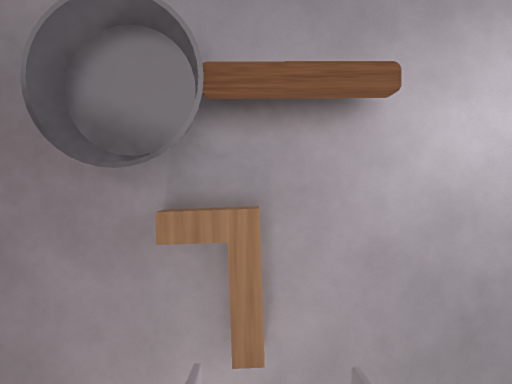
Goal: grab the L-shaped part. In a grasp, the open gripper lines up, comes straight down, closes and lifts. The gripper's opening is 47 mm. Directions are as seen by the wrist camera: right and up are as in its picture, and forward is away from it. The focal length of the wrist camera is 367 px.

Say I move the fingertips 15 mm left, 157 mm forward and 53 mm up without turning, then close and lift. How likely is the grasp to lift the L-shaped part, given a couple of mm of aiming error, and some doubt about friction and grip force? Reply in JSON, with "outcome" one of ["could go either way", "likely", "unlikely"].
{"outcome": "unlikely"}

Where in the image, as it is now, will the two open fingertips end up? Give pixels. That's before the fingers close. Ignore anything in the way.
[212, 198] and [275, 200]

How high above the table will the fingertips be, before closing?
17 mm
